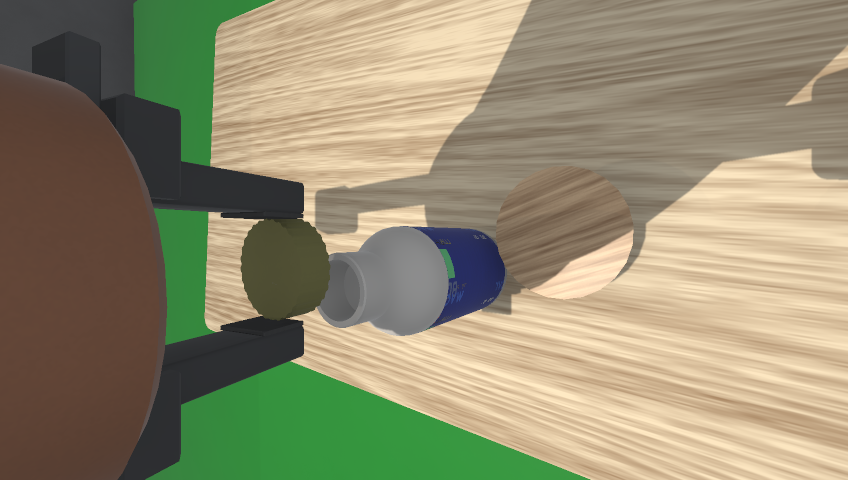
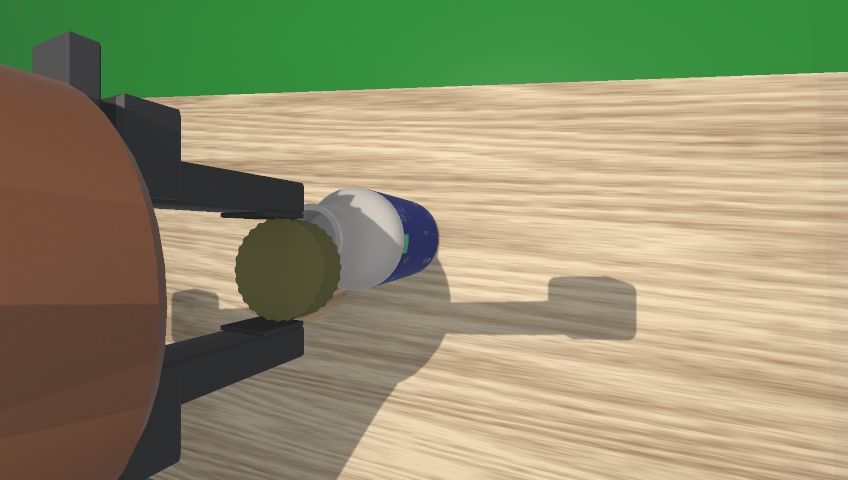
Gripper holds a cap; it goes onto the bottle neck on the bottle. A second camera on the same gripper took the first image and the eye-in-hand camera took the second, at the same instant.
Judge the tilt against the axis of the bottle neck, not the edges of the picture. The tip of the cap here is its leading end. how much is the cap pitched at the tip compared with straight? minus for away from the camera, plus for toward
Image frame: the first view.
+2°

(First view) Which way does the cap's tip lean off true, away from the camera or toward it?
Toward

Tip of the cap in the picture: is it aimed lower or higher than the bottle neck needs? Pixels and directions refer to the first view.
higher

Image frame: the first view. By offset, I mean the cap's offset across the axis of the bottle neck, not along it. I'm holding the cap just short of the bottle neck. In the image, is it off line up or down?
up

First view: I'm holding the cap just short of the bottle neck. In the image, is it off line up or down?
up

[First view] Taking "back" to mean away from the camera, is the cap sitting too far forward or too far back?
too far back

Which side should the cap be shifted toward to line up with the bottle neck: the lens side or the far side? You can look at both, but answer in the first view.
the lens side

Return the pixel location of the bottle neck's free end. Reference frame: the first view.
(337, 290)

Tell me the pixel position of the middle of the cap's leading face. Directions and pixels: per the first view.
(297, 266)

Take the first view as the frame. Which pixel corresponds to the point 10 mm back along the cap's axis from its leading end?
(274, 269)

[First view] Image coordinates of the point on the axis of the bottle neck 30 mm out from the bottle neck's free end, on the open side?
(271, 301)

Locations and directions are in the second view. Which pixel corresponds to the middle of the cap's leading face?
(298, 267)

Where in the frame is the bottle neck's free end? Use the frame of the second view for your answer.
(309, 239)

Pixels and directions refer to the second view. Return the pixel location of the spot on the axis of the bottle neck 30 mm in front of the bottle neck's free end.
(258, 240)

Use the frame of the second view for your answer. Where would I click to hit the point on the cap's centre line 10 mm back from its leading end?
(281, 268)

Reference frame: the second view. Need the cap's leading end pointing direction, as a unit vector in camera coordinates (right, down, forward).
[0.26, 0.05, 0.96]

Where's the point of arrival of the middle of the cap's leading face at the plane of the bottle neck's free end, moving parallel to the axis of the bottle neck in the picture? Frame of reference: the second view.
(320, 265)

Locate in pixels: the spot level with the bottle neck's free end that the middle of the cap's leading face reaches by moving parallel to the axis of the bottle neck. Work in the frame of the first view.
(328, 263)
